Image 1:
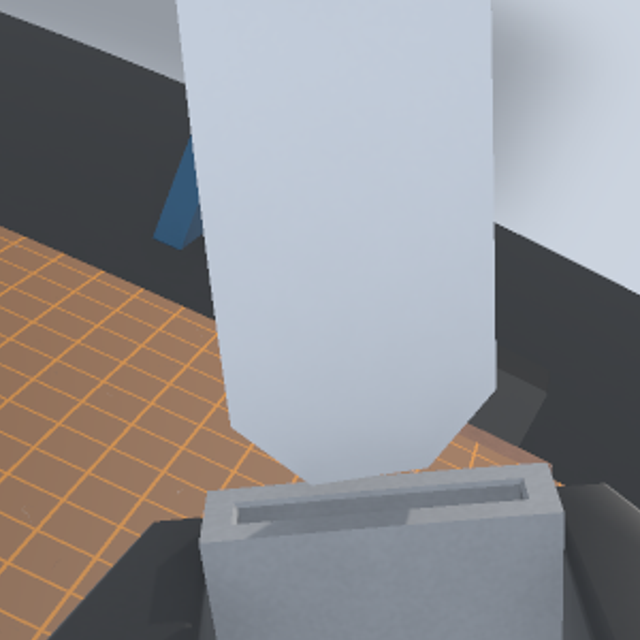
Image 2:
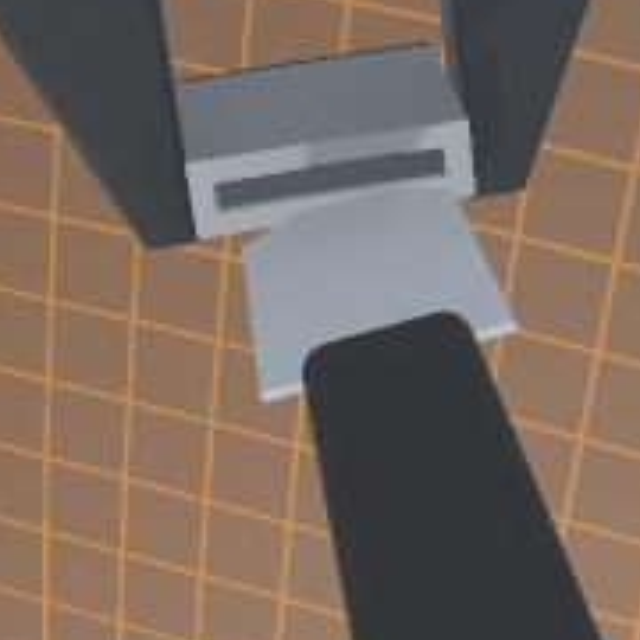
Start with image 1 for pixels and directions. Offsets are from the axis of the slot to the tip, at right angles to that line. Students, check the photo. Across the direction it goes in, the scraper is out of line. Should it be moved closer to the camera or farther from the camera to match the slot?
Closer
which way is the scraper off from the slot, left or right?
left
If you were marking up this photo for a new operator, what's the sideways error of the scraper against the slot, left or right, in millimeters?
Left, 0.7 mm
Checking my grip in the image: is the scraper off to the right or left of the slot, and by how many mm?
Left, 0.7 mm
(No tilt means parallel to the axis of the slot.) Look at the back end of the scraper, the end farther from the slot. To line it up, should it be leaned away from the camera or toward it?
Away
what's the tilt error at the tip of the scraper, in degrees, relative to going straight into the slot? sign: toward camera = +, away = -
-4°
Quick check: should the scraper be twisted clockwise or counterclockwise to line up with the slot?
clockwise
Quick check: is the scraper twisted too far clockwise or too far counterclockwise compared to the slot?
counterclockwise
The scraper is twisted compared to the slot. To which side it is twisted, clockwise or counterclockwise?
Counterclockwise
